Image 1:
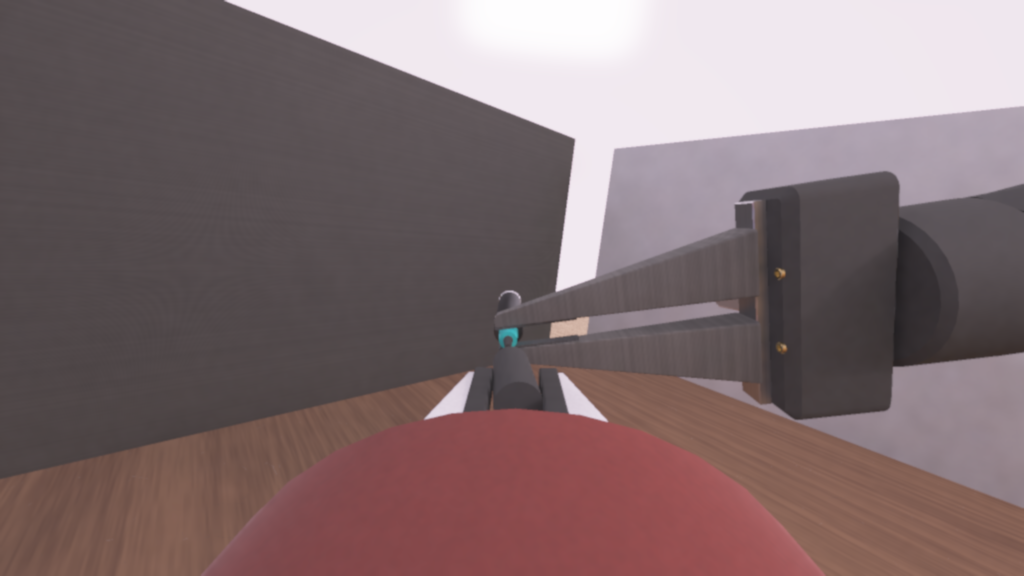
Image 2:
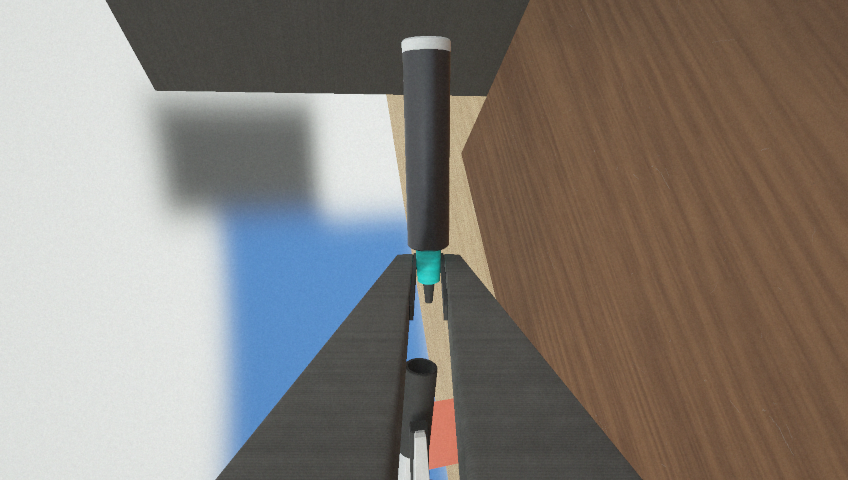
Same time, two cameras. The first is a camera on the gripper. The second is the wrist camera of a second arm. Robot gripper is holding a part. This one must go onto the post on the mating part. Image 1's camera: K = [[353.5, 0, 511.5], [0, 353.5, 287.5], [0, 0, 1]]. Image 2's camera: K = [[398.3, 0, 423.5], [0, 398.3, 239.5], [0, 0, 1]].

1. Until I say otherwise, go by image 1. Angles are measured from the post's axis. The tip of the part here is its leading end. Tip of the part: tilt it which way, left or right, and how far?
3° to the right
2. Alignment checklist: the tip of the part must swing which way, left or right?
right
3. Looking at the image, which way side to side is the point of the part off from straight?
Left
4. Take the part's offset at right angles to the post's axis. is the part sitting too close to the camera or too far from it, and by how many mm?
too close to the camera, 3.9 mm
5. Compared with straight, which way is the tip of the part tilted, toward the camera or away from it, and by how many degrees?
Away from the camera, 6°
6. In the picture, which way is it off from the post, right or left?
right
